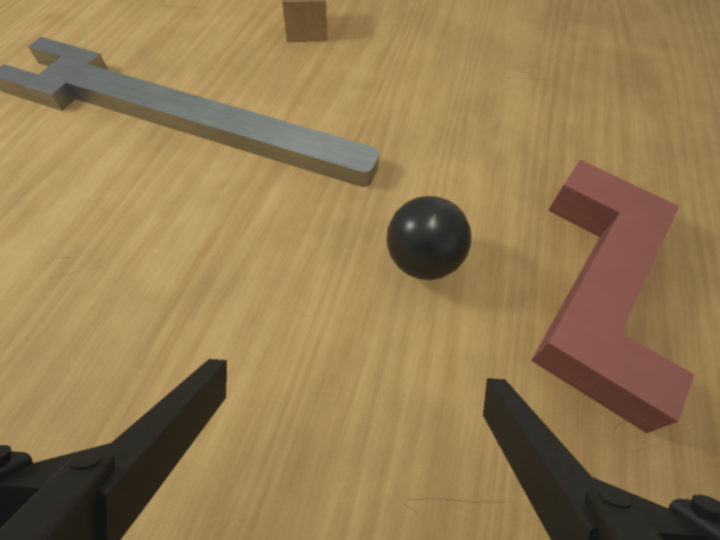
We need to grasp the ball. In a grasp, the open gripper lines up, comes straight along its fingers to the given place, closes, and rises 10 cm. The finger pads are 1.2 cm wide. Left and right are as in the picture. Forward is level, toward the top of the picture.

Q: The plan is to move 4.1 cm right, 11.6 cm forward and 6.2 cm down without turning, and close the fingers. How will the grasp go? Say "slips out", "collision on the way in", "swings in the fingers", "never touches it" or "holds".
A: holds
